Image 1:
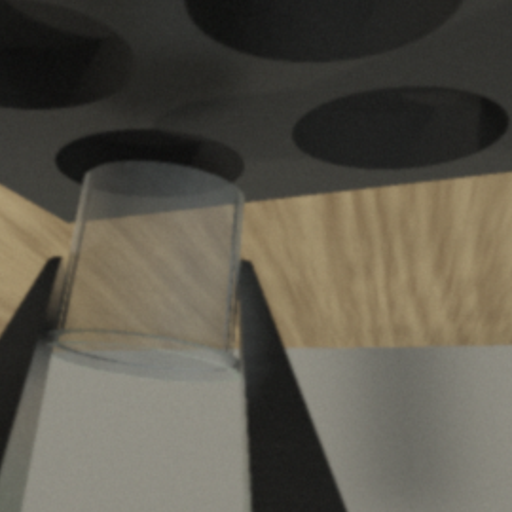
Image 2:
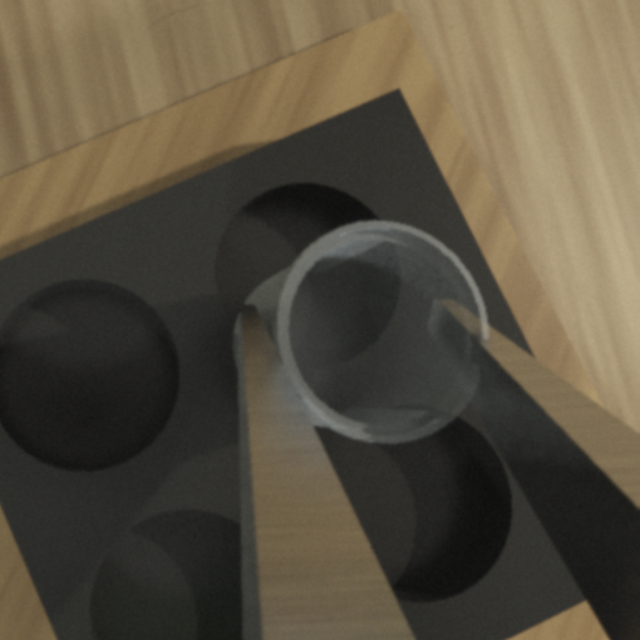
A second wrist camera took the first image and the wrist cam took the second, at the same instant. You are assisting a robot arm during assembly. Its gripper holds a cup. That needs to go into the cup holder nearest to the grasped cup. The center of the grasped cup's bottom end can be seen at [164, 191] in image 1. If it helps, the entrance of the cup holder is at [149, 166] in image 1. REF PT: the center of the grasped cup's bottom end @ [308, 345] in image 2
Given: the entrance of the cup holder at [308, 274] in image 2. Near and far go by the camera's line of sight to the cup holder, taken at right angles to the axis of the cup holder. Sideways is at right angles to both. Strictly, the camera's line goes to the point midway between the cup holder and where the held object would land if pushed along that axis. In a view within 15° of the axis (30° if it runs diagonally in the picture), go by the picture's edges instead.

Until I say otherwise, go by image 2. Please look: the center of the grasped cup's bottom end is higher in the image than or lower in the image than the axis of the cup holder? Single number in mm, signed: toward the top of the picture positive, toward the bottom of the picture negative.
-13
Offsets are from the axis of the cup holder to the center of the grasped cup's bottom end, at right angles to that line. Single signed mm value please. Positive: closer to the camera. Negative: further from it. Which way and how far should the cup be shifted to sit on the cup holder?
-9
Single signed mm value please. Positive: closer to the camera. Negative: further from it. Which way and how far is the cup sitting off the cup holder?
9
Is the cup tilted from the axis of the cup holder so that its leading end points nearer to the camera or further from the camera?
nearer
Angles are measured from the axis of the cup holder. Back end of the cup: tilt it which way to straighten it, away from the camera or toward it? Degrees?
Toward the camera, 5°
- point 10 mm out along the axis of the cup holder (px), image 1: [148, 213]
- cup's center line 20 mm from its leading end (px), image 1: [149, 300]
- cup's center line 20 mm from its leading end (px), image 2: [354, 336]
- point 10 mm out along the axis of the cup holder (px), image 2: [322, 265]
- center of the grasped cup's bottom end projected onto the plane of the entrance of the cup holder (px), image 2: [293, 349]
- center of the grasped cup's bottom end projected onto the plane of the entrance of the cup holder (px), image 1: [165, 137]
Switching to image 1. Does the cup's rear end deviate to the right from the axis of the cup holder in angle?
no
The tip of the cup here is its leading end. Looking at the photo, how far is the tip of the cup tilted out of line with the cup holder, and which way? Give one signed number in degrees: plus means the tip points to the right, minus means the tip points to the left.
6°
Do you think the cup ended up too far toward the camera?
Yes
